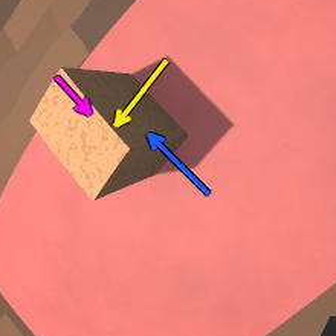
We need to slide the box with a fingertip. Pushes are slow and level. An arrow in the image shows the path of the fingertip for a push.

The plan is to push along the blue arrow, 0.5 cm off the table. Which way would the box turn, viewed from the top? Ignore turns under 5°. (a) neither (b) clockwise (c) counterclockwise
a
